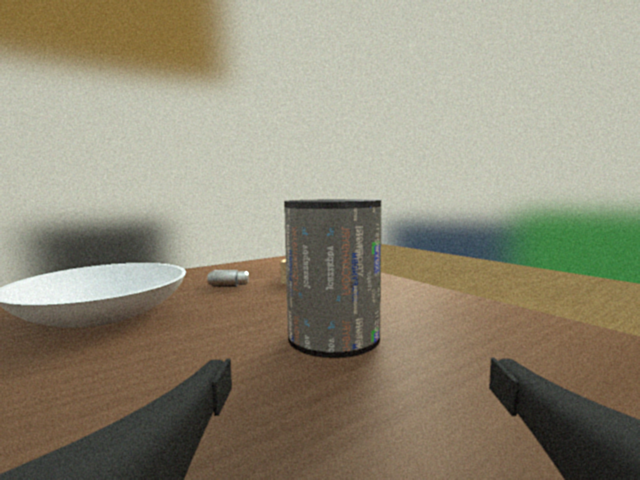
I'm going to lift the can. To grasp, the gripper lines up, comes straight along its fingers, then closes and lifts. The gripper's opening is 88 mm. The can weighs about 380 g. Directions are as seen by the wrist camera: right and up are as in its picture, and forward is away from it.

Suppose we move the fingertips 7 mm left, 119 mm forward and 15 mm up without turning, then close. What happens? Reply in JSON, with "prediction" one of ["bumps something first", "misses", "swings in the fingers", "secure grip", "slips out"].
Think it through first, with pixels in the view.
Open fingertips: [264, 286] and [394, 285]
Their height above the table: 53 mm
Way in: clear.
Between the pads: nothing. They close 3 mm short of it.
Answer: {"prediction": "misses"}

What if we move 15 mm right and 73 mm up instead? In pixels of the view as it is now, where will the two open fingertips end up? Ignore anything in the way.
[275, 161] and [534, 157]

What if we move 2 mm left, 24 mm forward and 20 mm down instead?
[242, 400] and [457, 400]

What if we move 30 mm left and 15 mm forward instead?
[164, 358] and [392, 357]

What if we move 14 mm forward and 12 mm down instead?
[240, 389] and [471, 389]

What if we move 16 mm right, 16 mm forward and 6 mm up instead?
[283, 342] and [511, 341]

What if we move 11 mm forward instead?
[238, 362] and [475, 362]

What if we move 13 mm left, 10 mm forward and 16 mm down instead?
[204, 404] and [440, 404]
